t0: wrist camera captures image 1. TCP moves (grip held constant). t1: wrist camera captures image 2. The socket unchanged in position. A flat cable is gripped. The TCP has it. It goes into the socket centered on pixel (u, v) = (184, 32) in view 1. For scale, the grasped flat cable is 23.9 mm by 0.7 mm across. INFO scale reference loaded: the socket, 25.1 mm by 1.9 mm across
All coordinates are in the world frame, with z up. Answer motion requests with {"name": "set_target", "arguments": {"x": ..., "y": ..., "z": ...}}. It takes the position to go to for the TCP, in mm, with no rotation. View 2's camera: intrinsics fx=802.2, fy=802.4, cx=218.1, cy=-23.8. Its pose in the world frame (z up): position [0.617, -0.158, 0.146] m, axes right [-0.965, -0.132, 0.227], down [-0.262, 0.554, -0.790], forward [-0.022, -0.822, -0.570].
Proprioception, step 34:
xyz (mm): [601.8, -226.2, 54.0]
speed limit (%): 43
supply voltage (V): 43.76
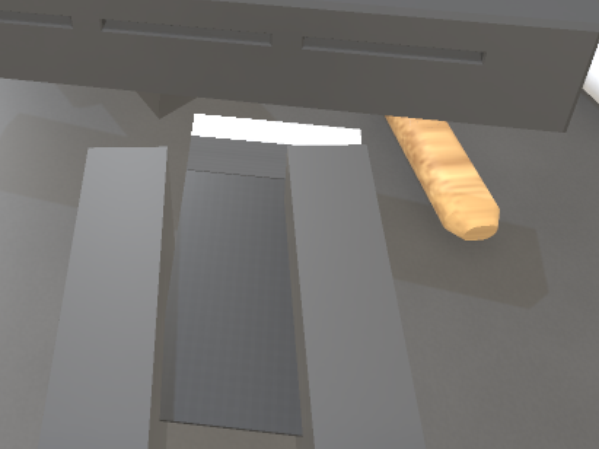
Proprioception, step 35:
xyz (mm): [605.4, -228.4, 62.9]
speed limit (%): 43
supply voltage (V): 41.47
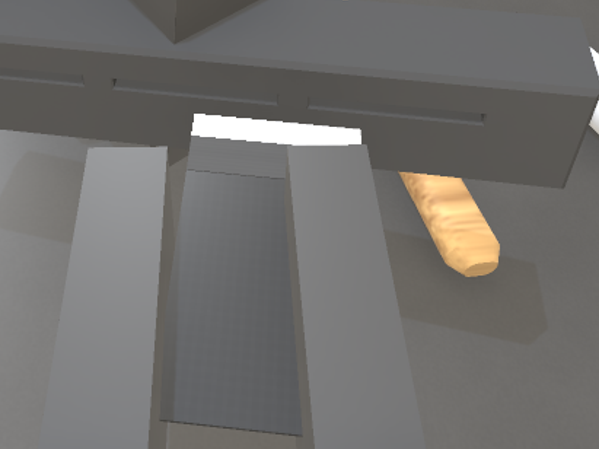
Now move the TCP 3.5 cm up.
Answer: {"name": "set_target", "arguments": {"x": 605.4, "y": -228.4, "z": 97.9}}

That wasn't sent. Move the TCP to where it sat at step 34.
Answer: {"name": "set_target", "arguments": {"x": 601.8, "y": -226.2, "z": 54.0}}
